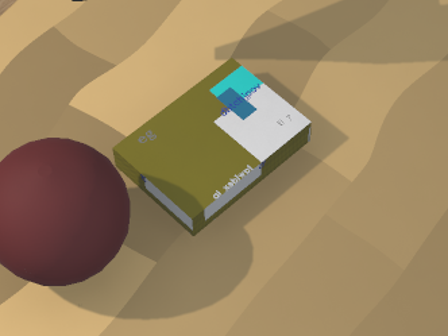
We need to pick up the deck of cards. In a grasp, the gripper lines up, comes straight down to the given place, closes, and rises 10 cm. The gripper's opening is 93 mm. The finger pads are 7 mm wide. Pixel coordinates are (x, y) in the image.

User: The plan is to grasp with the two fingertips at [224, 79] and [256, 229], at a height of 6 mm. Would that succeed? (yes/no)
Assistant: no
